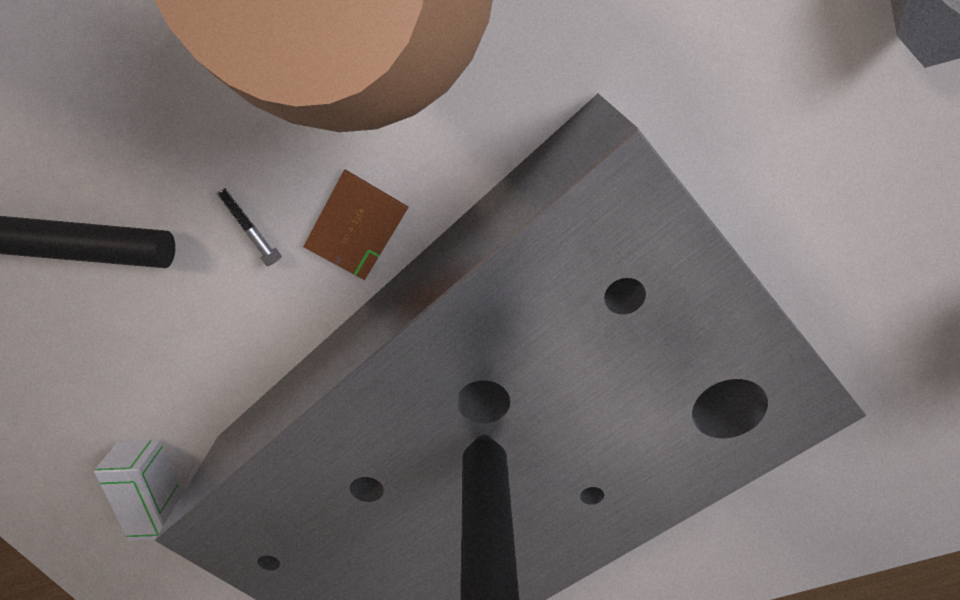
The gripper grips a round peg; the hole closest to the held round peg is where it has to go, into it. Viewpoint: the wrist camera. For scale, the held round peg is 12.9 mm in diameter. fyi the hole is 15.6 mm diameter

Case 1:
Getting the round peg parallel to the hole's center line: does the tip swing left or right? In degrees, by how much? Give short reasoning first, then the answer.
Tip at (484, 440)
50 mm back along its center line: (489, 587)
If it were straight, that would be at (483, 592)
The difference has a component of 5.8 px right
At about 4.47 px/mm, that's 5.8 / 4.47 = 1.3 mm
Its back end leans asin(1.3 / 50) = 1° that way, so its tip points left
Answer: 1 deg right
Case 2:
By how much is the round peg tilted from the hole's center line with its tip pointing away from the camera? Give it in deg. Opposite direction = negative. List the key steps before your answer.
If it were straight, the round peg would be seen about 41° from end-on
It's seen about 39° from end-on
Its back end leans 41 - 39 = 2° closer to the camera, so its tip points farther from the camera
Answer: +2
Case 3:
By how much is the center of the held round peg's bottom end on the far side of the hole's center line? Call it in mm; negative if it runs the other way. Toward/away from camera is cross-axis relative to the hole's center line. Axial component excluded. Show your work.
Tip at (484, 440), hole at (483, 402)
Gap along the axis ≈ 0.3 mm
Pushed straight in, it lands at (484, 440)
Its miss has a component of 38.0 px farther from the camera
Scale that way ≈ 2.67 px/mm
Offset = 38.0 / 2.67 = 14.2 mm
Answer: +14.2
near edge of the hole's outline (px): (483, 380)
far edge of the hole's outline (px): (483, 423)
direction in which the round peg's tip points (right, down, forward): [-0.02, -0.43, 0.90]
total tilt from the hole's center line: 3 deg
